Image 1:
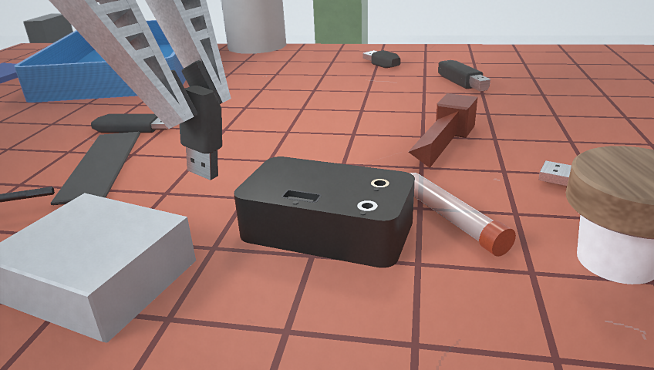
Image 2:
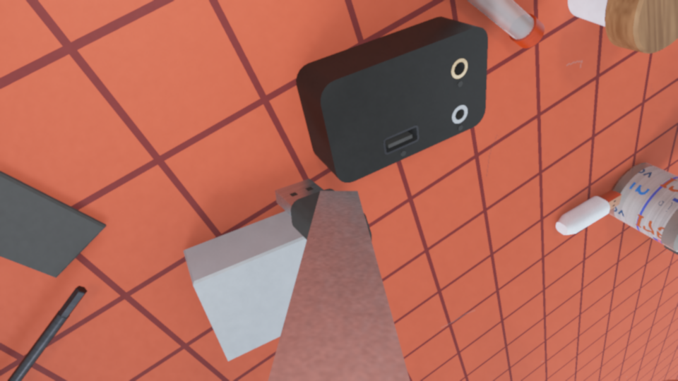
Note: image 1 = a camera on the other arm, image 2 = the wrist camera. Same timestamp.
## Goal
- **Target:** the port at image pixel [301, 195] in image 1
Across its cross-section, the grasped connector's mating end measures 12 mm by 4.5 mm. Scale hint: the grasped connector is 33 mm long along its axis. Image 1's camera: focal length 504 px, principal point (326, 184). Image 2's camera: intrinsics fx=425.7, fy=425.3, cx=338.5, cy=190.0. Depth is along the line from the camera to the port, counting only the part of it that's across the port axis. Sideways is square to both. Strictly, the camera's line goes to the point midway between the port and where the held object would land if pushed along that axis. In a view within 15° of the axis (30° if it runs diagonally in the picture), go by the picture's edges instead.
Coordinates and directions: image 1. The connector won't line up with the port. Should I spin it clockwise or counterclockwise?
Spin it 10.8° counterclockwise.
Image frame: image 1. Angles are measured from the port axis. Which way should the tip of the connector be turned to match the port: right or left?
Right
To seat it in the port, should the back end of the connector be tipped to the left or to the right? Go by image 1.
left
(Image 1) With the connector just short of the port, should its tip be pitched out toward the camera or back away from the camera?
Out toward the camera
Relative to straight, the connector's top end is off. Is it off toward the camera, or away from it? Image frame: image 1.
toward
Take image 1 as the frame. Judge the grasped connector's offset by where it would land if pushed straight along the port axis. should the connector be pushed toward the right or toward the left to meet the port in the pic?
toward the right
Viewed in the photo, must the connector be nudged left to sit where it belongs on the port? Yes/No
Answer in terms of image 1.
No
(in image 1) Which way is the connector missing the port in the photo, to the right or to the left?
It's missing it to the left.
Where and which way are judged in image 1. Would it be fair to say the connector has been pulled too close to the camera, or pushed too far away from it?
pushed
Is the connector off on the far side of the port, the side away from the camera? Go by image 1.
Yes
